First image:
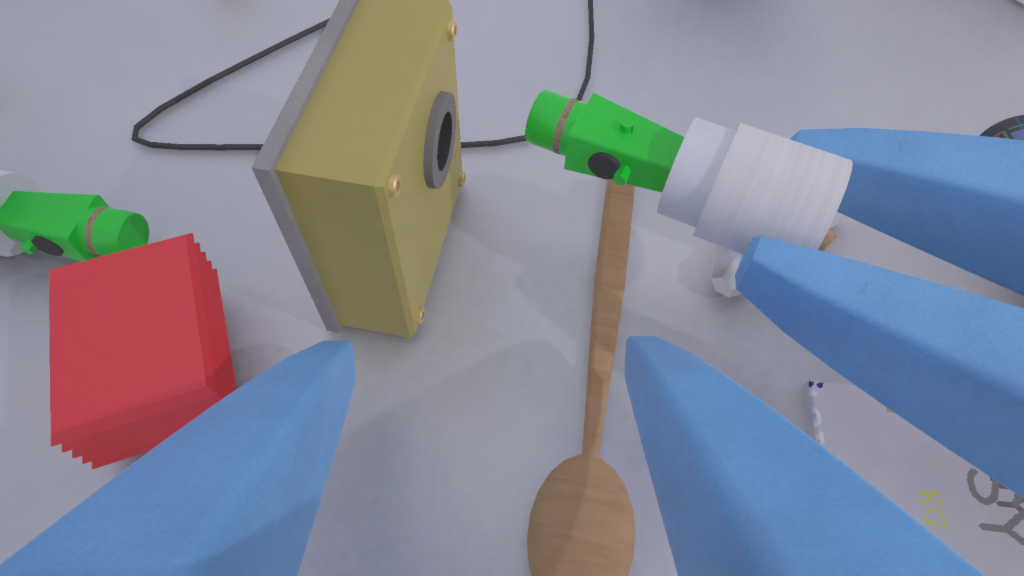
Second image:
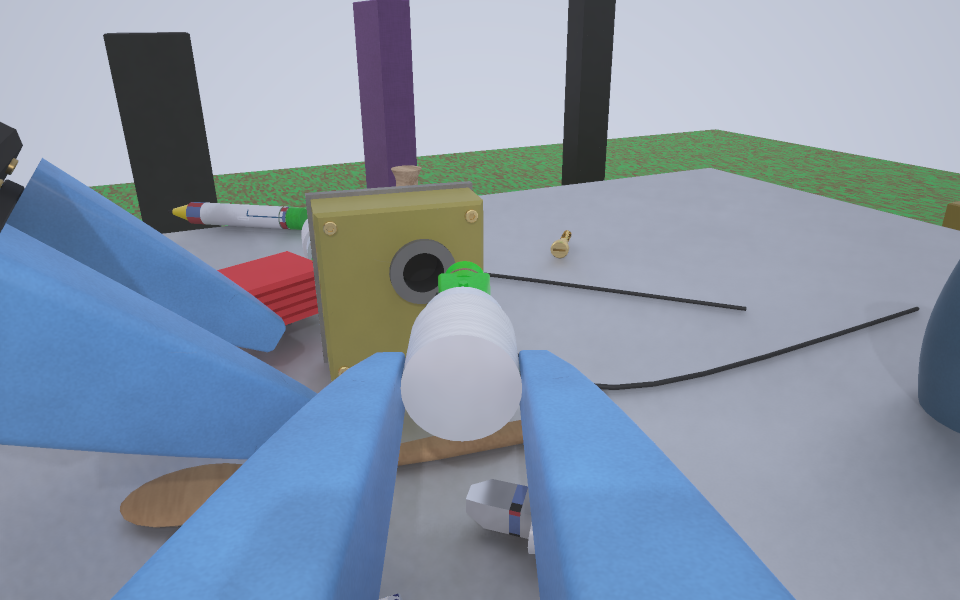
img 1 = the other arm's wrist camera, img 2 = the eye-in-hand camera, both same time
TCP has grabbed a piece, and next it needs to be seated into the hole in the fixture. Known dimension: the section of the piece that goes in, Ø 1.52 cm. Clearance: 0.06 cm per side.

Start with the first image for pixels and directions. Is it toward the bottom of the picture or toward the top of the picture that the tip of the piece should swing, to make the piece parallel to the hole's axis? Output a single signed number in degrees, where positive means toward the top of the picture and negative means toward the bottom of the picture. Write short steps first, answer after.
Tip at (536, 115)
50 mm back along its center line: (710, 178)
If it were straight, that would be at (718, 144)
The difference has a component of 35.4 px toward the bottom of the picture
At about 3.88 px/mm, that's 35.4 / 3.88 = 9.1 mm
Its rear end leans asin(9.1 / 50) = 10° that way, so its tip points toward the top of the picture
So: -10
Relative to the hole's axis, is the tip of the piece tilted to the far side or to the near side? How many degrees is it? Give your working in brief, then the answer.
If it were straight, the piece would be seen about 85° from end-on
It's seen about 74° from end-on
Its rear end leans 85 - 74 = 11° to the near side, so its tip points to the far side
So: 11 deg to the far side
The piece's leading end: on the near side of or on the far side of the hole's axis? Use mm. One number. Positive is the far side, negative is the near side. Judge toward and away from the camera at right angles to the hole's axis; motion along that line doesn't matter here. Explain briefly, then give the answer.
The first image: tip at (536, 115), hole at (444, 141)
The second image: tip at (464, 280), hole at (423, 272)
Let g be the gap along the axis, d the offset away from the first image's camera, and s the offset downward in the first image
s ≈ -10.7 mm
In the first image it looks 23.9 mm out along the axis: 0.98 g + 0.21 d + 0.01 s = 23.9
In the second image it looks 9.8 mm out along the axis: 0.39 g + 0.88 d + 0.28 s = 9.8
Solving: g = 23.6 mm, d = 4.1 mm
So: +4.1
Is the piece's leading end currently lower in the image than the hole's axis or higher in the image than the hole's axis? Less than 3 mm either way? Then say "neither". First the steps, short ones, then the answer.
Tip at (536, 115), hole at (444, 141)
Gap along the axis ≈ 23.7 mm
Pushed straight in, it lands at (453, 103)
Its miss has a component of 39.4 px toward the top of the picture
Scale that way ≈ 3.68 px/mm
Offset = 39.4 / 3.68 = 10.7 mm
So: Higher
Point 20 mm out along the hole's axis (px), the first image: (515, 152)
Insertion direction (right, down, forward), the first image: [-0.98, -0.17, 0.09]
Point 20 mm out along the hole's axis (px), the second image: (434, 291)
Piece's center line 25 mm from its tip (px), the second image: (463, 306)
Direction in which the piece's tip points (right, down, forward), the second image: [-0.01, -0.37, 0.93]
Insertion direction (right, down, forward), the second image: [-0.28, -0.36, 0.89]
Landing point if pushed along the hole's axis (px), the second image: (449, 259)
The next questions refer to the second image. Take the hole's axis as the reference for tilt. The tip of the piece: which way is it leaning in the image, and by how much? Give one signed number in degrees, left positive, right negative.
-15°
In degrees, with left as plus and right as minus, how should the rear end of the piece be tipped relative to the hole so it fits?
-15°
